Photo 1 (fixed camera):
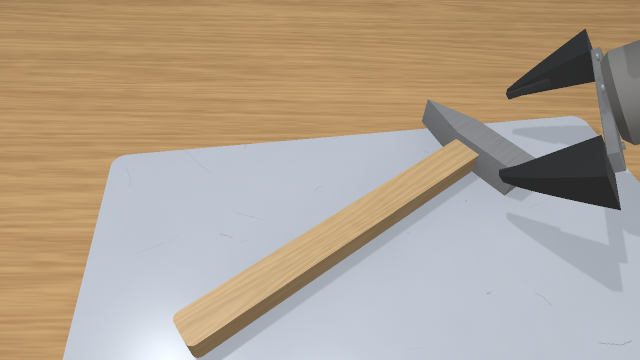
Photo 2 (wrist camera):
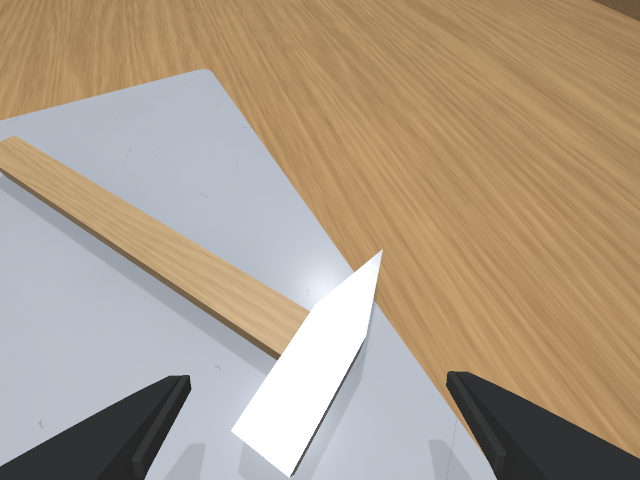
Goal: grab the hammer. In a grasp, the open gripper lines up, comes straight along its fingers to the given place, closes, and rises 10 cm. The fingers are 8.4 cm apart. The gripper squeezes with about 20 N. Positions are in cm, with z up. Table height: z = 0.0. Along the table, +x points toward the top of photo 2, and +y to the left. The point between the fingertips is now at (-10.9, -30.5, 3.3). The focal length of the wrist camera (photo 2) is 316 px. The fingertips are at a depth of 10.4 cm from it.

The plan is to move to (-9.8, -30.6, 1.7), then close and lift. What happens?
It swings in the fingers, since they grip too far from its center of mass.

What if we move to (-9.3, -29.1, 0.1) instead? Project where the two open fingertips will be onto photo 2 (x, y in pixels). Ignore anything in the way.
(192, 358) and (383, 355)

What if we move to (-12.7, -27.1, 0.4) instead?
(113, 450) and (339, 447)

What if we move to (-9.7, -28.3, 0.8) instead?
(166, 361) and (368, 358)

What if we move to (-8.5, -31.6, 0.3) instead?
(250, 337) and (437, 334)

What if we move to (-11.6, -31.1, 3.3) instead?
(204, 406) and (469, 402)
